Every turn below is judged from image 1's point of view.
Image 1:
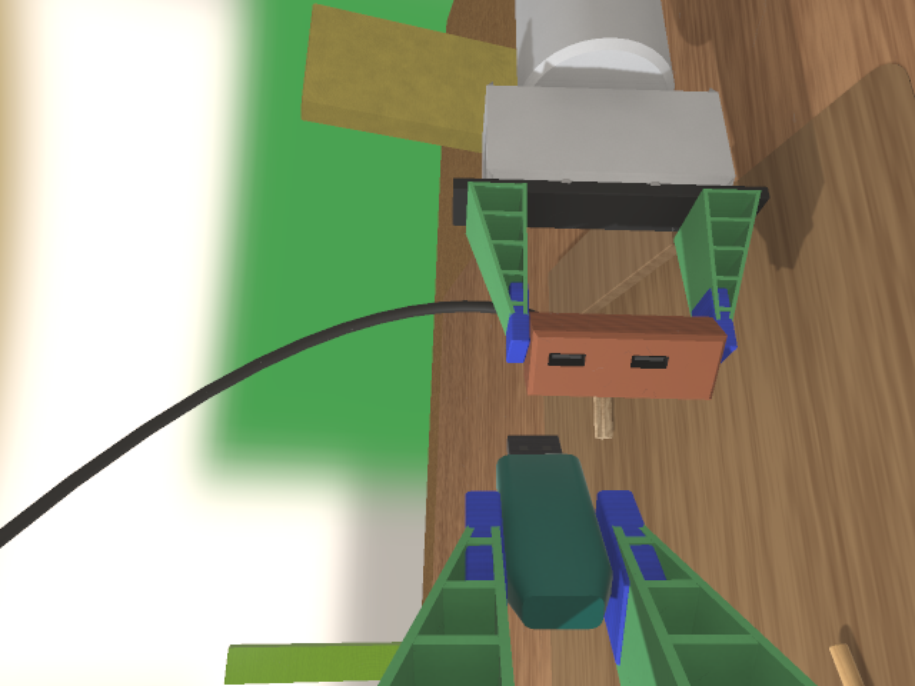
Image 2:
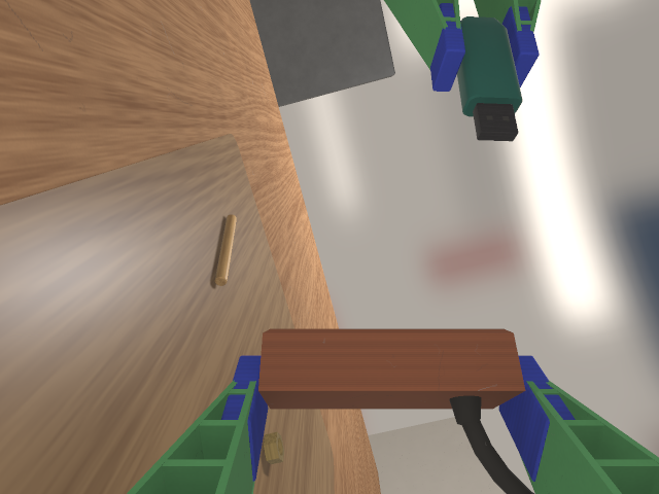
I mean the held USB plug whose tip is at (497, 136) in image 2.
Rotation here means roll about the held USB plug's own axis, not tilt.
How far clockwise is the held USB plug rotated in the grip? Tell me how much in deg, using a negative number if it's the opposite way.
0.0
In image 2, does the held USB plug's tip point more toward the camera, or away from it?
Toward
